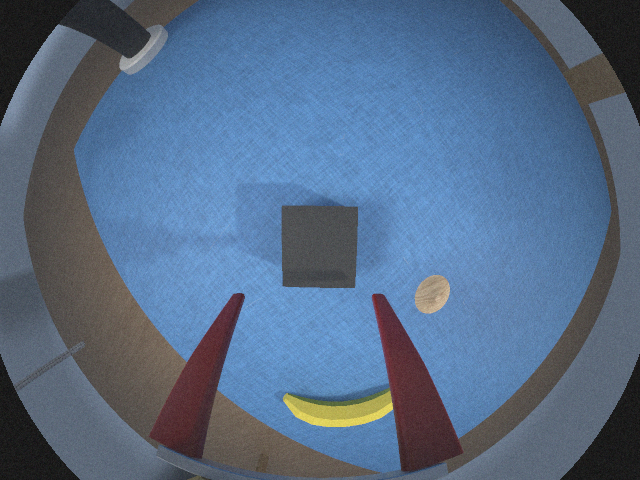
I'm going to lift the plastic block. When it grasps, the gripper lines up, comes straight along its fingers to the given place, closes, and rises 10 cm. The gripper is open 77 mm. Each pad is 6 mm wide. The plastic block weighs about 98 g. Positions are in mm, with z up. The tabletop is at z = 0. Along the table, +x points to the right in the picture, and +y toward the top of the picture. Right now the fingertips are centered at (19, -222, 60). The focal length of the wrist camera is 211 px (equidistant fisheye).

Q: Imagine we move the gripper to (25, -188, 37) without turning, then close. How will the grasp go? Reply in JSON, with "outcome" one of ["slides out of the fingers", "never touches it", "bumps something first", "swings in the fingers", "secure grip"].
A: {"outcome": "secure grip"}

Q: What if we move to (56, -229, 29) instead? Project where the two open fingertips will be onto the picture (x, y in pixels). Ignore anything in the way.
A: (307, 290) and (408, 287)

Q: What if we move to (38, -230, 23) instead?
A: (284, 289) and (383, 287)

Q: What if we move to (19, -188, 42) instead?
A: (250, 237) and (368, 236)
